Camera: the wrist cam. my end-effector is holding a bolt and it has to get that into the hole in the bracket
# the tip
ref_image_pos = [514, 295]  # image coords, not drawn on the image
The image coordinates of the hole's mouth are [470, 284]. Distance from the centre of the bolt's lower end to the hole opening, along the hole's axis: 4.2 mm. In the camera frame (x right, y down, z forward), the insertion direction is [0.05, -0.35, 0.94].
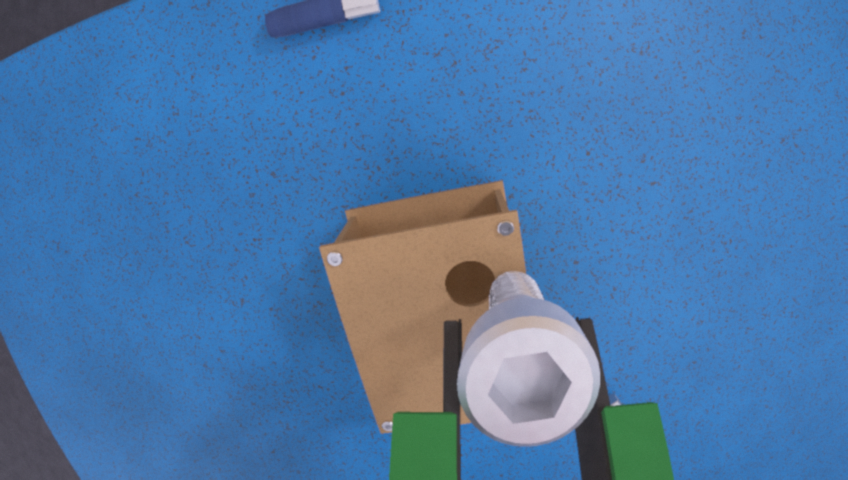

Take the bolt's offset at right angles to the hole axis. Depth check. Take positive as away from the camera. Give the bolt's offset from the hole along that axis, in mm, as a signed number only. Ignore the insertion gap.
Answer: +6.2

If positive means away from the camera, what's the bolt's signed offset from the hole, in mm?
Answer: +6.2 mm

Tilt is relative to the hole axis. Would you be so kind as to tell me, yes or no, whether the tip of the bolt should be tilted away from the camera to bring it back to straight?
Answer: No

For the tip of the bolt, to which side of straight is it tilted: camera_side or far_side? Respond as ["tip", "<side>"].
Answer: ["tip", "far_side"]

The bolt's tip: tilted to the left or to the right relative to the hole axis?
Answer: Right

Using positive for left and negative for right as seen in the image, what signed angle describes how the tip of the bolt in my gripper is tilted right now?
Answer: -3°

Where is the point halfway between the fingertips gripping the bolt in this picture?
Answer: [515, 338]

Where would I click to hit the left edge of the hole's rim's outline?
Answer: [445, 288]

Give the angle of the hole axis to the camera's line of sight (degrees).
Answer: 26 deg

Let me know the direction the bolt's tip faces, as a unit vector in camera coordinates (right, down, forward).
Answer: [0.15, -0.11, 0.98]

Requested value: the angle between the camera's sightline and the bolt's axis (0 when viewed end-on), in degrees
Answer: 13 deg

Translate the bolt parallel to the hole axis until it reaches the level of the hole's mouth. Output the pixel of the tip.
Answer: [513, 290]

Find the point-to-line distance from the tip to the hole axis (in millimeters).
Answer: 17.6 mm
